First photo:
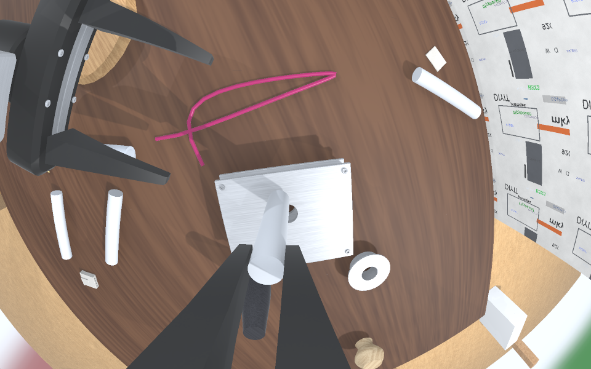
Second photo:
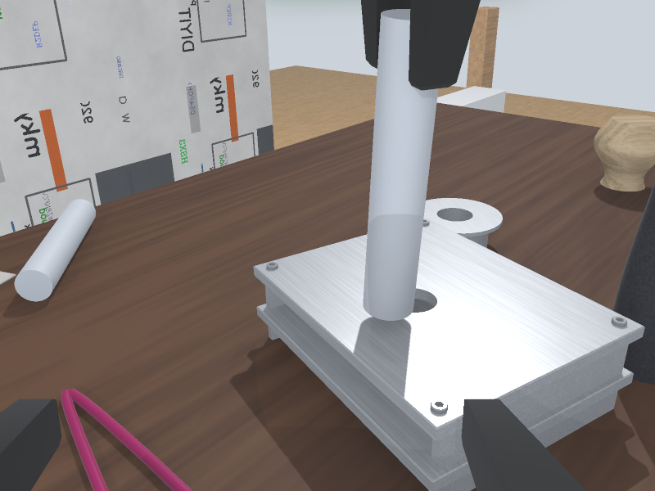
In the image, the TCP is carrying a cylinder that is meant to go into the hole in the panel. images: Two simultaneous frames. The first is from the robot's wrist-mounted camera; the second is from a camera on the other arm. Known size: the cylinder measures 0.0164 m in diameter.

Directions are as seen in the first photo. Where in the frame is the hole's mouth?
[287, 214]
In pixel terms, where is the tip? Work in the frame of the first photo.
[278, 200]
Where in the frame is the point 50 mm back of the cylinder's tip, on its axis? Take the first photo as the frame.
[273, 229]
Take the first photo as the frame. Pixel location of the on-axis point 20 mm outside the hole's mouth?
[289, 224]
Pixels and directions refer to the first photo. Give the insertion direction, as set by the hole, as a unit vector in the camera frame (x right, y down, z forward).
[-0.10, -0.28, 0.95]
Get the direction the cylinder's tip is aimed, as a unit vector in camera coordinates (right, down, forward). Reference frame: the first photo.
[0.00, -0.28, 0.96]
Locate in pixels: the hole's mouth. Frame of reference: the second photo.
[412, 299]
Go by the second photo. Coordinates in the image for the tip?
[388, 305]
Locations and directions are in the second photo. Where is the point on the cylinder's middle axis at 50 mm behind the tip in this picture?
[400, 162]
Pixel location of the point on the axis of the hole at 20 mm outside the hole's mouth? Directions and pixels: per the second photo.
[415, 248]
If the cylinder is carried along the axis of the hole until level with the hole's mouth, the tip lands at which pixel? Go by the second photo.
[387, 319]
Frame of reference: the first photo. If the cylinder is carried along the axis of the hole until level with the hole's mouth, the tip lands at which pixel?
[278, 197]
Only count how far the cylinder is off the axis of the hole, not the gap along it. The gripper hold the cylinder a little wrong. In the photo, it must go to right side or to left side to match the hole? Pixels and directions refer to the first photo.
Right side
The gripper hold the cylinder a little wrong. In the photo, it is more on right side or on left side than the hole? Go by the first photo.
Left side
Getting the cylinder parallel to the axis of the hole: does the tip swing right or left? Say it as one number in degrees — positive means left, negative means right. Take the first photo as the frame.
5
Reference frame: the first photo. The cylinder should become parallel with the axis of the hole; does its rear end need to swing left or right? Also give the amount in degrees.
right, 5°
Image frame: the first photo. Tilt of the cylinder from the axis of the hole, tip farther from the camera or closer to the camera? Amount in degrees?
farther, 1°
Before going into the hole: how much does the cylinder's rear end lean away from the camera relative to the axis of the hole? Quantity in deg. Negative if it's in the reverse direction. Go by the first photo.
-1
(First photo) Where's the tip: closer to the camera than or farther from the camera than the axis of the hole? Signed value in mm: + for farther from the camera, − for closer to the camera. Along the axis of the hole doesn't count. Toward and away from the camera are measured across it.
-15
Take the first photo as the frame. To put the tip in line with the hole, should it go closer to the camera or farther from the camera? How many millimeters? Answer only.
farther, 15 mm
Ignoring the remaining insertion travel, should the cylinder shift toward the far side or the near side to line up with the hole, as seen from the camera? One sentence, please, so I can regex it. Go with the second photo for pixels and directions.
It should shift toward the far side.
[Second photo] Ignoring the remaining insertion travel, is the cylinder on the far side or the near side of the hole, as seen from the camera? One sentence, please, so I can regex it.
It is on the near side.
